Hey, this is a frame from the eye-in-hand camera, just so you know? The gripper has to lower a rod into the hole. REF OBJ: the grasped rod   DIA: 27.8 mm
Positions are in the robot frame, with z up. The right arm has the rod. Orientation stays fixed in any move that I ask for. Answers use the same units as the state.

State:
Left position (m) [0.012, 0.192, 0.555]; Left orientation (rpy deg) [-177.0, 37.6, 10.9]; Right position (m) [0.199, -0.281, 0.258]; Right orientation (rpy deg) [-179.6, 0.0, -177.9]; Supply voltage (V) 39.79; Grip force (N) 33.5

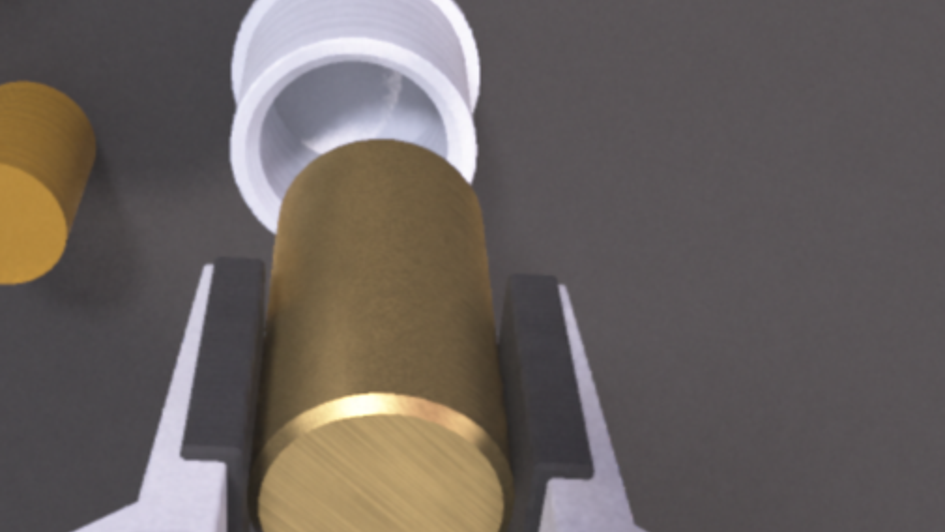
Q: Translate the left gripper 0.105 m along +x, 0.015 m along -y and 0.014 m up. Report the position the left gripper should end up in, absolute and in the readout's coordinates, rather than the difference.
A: [0.117, 0.177, 0.569]
